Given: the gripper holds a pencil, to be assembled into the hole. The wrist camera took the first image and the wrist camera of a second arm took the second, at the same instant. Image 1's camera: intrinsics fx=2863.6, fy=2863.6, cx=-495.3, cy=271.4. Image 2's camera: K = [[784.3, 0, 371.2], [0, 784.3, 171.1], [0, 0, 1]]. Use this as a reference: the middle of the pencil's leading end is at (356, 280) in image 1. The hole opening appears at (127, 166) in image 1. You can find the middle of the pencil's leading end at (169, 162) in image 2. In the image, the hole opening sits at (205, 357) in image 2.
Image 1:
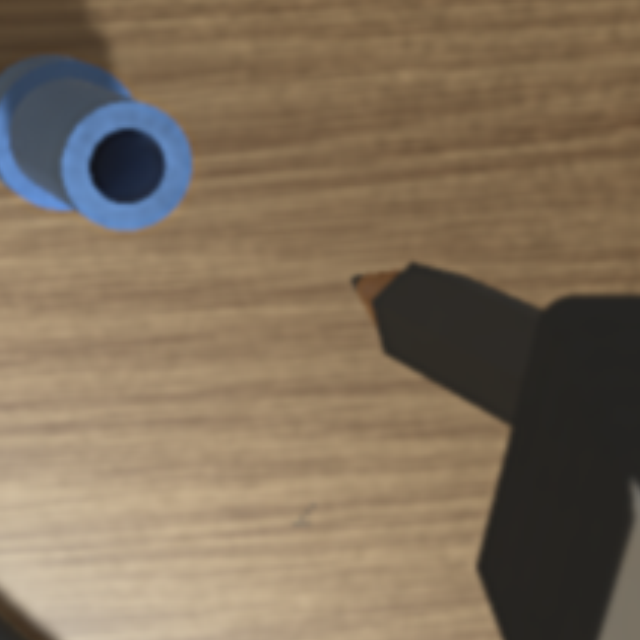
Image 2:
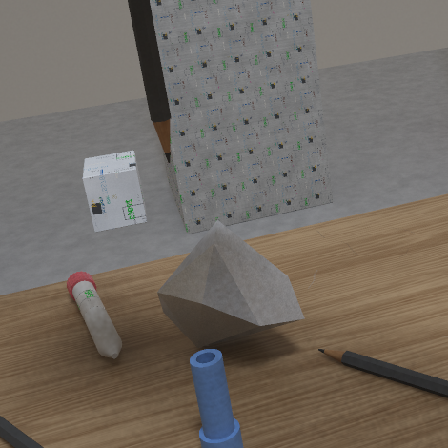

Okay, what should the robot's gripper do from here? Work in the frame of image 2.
It's lined up and straight, so push it straight in.
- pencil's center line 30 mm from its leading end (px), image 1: (485, 345)
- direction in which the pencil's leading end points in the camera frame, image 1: [0.02, -0.13, 0.99]
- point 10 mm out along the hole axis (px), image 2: (201, 336)
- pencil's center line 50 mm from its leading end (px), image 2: (144, 29)
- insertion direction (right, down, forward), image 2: [0.09, 0.93, 0.35]
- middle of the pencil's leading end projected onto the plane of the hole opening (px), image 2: (206, 357)
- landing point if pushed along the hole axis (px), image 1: (128, 165)
